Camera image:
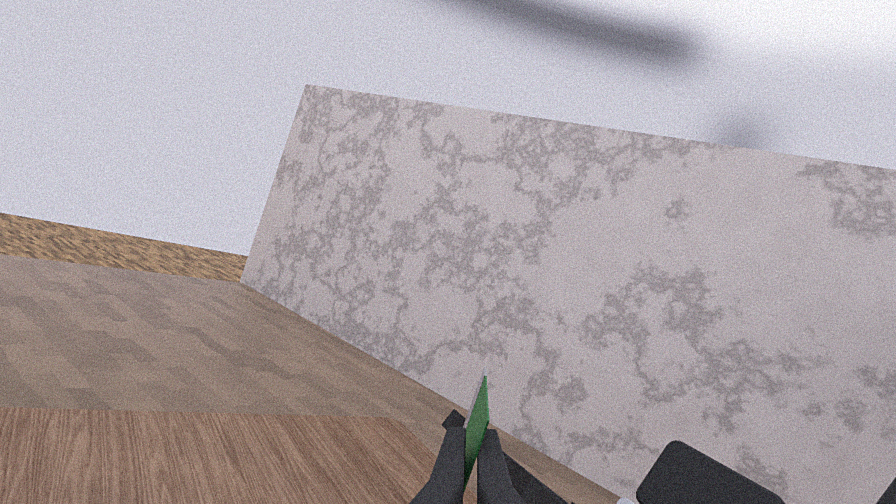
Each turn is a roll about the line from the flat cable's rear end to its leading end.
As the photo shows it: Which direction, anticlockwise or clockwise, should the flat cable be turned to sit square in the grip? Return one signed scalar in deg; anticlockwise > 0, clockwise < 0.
17
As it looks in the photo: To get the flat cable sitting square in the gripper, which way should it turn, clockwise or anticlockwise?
anticlockwise
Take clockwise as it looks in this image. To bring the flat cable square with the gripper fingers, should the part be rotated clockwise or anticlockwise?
anticlockwise
